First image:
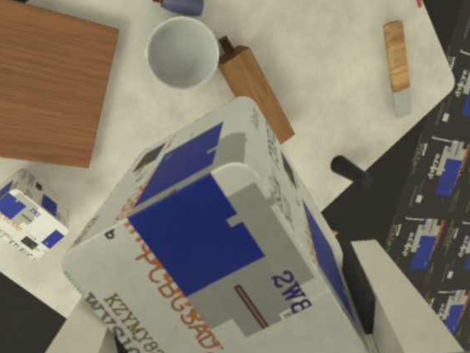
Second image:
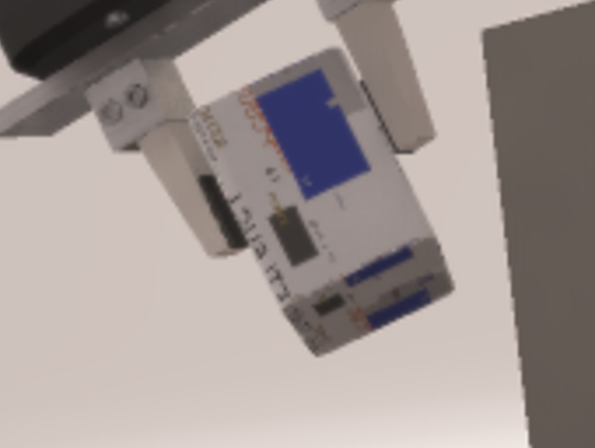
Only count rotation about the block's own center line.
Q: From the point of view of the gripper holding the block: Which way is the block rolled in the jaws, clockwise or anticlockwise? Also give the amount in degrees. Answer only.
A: Anticlockwise, 27 deg

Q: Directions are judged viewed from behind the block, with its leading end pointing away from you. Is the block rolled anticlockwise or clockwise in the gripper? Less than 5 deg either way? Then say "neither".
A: Anticlockwise

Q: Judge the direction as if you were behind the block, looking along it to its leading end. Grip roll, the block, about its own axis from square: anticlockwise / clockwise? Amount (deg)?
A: Anticlockwise, 27 deg

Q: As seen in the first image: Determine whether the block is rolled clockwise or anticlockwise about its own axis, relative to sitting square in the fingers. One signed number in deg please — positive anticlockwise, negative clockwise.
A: 27
